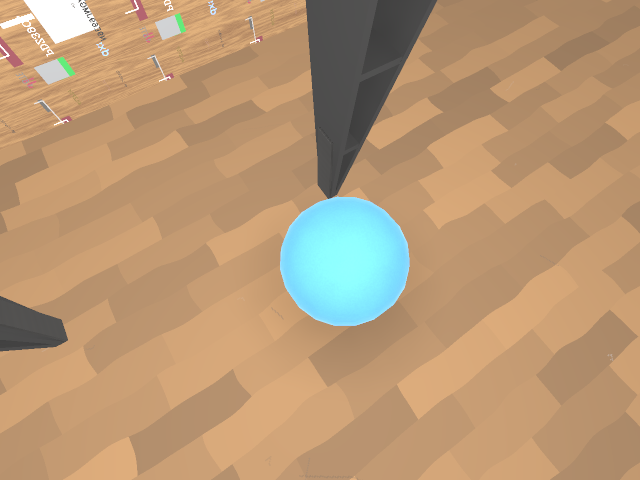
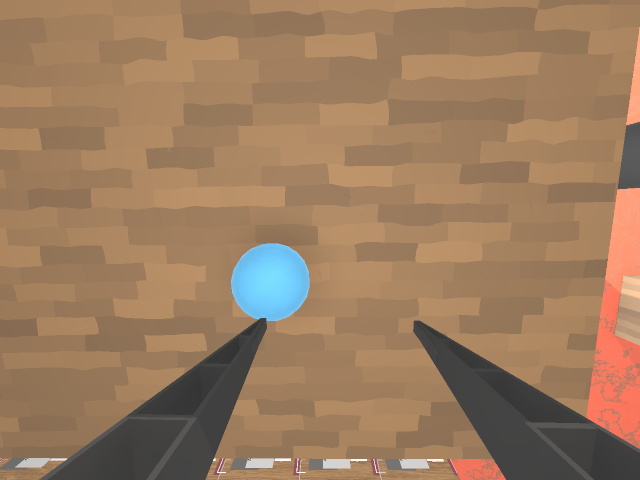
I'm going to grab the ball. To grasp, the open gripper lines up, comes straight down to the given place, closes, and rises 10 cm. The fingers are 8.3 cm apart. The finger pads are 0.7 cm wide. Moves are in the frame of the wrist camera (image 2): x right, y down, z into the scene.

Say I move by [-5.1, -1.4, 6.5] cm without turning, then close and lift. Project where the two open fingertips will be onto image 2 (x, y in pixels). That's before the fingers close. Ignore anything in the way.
[223, 280] and [322, 281]

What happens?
It's held firmly, and lifts cleanly.

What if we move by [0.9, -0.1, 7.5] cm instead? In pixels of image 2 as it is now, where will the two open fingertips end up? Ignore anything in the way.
[295, 293] and [390, 294]

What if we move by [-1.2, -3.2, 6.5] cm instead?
[269, 258] and [368, 260]
